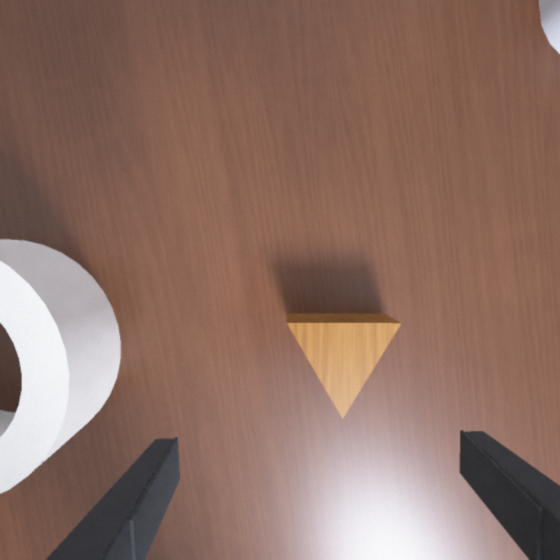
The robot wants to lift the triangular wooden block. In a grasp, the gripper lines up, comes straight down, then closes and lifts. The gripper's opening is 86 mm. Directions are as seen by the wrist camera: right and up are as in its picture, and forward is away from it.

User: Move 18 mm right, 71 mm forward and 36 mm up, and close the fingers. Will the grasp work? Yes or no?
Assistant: Yes

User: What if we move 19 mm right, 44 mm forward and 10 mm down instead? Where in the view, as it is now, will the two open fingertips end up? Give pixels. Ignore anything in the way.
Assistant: (252, 429) and (452, 424)

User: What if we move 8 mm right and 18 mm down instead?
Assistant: (203, 518) and (484, 511)

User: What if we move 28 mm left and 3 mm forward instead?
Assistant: (94, 452) and (365, 446)

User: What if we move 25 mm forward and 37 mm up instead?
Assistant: (197, 326) and (426, 320)

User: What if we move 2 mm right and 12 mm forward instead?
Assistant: (195, 439) and (447, 433)

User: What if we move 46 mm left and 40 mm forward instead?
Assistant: (96, 410) and (301, 405)

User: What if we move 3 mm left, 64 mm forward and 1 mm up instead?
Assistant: (210, 390) and (388, 385)

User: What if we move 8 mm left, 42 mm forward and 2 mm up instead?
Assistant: (188, 404) and (390, 399)
